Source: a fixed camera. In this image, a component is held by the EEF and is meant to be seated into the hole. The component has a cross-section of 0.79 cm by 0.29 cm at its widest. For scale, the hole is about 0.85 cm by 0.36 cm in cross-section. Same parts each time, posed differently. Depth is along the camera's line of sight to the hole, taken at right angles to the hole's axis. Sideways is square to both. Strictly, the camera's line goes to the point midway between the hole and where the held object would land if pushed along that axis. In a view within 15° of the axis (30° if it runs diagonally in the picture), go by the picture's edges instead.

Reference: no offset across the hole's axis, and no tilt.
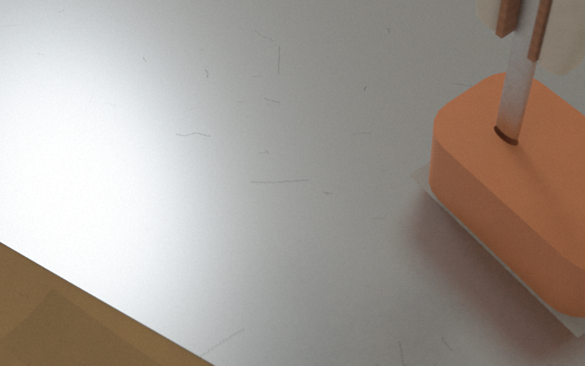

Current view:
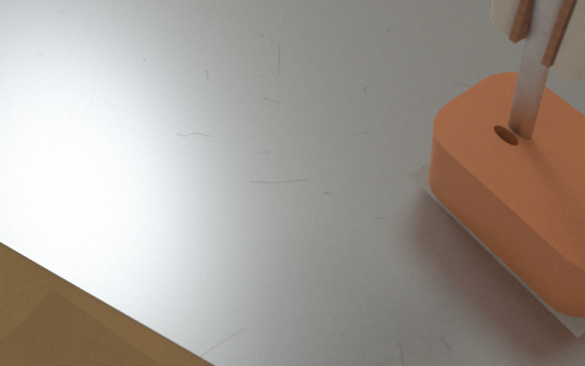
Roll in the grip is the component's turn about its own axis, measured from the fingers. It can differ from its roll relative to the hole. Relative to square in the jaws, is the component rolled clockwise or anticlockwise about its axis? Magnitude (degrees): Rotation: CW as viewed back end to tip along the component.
4° anticlockwise

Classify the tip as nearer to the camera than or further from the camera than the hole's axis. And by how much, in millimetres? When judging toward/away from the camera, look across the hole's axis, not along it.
2.2 mm further

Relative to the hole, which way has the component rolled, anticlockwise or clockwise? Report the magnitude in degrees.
4° anticlockwise

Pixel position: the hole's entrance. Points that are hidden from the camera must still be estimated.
(506, 135)

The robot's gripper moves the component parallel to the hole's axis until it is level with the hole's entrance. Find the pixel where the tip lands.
(519, 131)

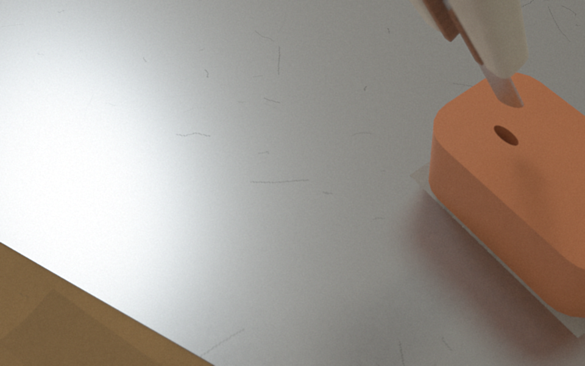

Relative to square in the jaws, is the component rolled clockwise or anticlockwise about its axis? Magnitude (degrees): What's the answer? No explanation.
14° anticlockwise

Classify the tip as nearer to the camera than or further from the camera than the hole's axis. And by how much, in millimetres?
1.3 mm further

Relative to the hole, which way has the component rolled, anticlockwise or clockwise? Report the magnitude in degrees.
14° anticlockwise

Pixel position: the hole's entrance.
(506, 135)

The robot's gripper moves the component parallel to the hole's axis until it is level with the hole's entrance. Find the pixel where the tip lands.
(503, 130)

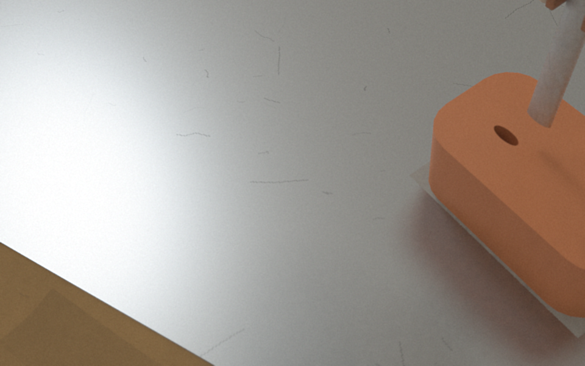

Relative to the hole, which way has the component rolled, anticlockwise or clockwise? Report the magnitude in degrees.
1° clockwise

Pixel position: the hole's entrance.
(506, 135)

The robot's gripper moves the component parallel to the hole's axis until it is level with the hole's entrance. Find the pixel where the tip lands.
(533, 137)

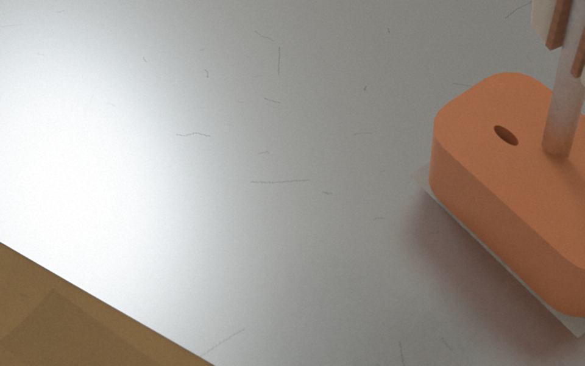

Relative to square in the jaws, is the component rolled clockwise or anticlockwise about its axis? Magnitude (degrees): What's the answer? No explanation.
28° anticlockwise

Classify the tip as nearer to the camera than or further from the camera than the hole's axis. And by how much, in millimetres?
2.2 mm nearer

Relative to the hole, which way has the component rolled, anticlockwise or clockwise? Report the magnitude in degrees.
15° anticlockwise

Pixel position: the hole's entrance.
(506, 135)

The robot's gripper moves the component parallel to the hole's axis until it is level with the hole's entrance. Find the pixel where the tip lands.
(554, 153)

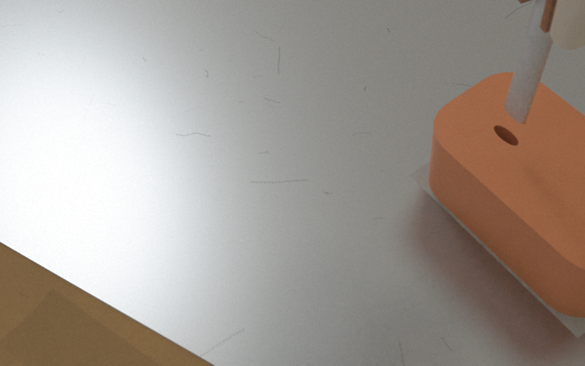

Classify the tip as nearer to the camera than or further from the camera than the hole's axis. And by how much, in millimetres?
1.7 mm nearer

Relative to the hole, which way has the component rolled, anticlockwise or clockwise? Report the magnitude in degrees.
6° clockwise

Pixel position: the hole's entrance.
(506, 135)

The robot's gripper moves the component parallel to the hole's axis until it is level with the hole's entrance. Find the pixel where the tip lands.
(508, 140)

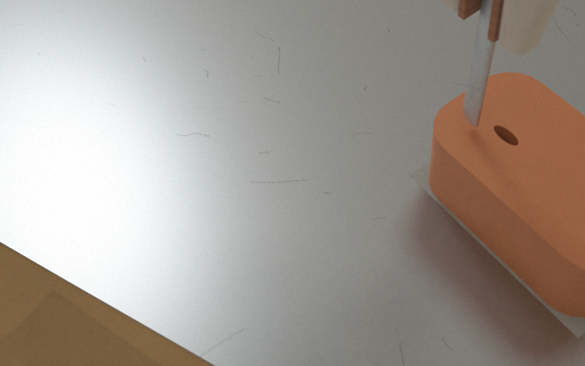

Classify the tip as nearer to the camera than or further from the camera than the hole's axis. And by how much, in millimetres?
0.7 mm further

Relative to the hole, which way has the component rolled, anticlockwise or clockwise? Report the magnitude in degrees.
18° clockwise

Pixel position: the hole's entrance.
(506, 135)

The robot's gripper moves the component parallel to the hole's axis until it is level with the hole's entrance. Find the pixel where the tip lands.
(468, 127)
